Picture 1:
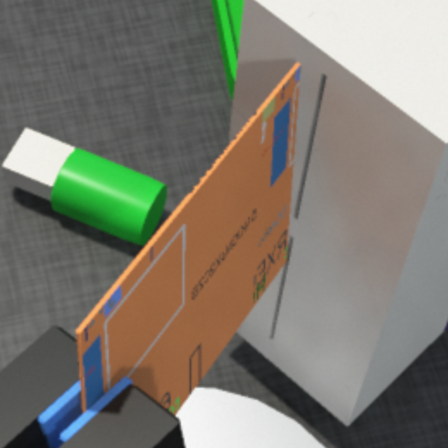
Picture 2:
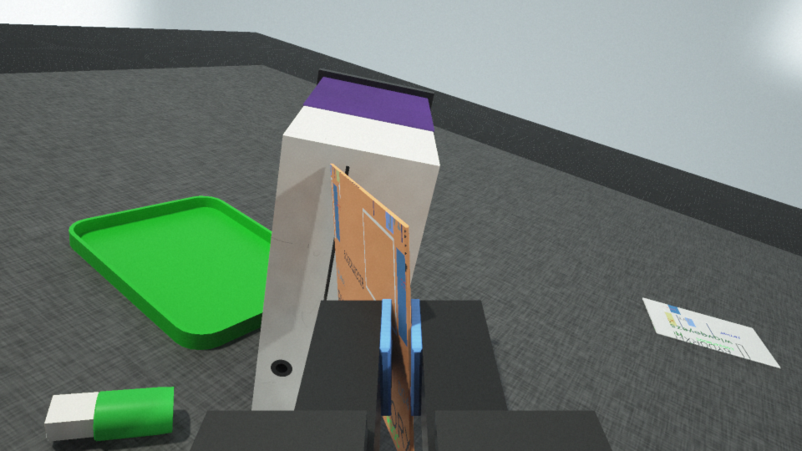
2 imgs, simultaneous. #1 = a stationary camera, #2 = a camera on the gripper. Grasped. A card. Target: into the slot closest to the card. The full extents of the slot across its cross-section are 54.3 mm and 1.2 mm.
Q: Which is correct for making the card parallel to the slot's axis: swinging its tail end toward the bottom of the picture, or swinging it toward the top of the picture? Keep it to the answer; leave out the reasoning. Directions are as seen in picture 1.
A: Up
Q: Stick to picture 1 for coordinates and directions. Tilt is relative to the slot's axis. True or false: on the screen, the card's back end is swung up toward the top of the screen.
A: False
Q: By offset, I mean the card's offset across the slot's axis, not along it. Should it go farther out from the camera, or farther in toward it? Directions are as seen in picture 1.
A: Farther out from the camera, 1.7 mm.
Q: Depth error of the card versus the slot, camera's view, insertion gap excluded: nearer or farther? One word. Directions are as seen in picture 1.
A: nearer
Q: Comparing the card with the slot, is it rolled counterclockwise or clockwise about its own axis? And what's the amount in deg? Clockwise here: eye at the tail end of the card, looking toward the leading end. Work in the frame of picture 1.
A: Counterclockwise, 12°
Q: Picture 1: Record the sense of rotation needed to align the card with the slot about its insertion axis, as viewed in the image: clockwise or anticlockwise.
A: clockwise
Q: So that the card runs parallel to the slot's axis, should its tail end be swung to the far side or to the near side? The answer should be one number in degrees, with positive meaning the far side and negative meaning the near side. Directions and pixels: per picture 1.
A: 18
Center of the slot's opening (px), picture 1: (308, 152)
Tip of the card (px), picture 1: (291, 168)
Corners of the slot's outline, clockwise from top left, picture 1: (321, 76), (325, 79), (297, 218), (293, 215)
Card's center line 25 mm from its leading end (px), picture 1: (239, 236)
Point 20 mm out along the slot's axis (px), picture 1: (246, 207)
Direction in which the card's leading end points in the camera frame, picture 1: [0.50, -0.65, 0.58]
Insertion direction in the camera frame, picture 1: [0.70, -0.64, 0.31]
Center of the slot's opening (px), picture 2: (335, 237)
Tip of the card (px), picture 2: (336, 242)
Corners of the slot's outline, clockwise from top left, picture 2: (345, 168), (349, 169), (326, 299), (323, 298)
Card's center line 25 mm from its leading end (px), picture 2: (349, 265)
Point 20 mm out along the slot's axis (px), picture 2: (328, 265)
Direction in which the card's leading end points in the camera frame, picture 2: [-0.28, -0.24, 0.93]
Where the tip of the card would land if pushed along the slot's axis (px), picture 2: (338, 234)
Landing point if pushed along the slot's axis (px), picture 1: (311, 150)
